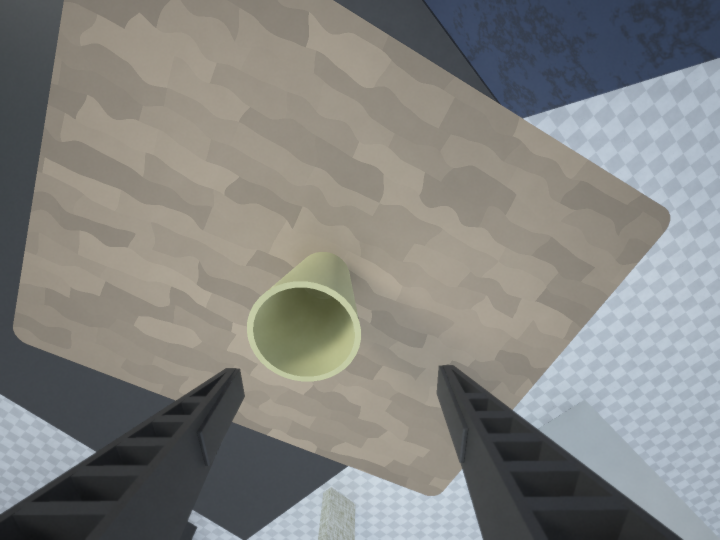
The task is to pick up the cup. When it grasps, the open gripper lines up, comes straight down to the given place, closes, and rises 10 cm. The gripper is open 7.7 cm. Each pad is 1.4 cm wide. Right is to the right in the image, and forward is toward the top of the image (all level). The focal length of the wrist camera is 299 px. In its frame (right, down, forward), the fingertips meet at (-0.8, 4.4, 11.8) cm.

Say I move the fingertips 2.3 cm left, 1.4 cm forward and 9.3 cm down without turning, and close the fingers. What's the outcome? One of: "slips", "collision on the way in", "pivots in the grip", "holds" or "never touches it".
holds

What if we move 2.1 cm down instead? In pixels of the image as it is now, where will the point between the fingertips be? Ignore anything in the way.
(342, 350)

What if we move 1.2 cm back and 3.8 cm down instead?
(345, 350)

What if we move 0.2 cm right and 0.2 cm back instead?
(343, 385)

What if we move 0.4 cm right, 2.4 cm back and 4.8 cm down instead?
(353, 359)

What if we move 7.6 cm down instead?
(347, 300)

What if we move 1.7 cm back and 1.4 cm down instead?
(342, 391)

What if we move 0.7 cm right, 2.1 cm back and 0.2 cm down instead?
(358, 417)

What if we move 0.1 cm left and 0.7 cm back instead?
(338, 396)
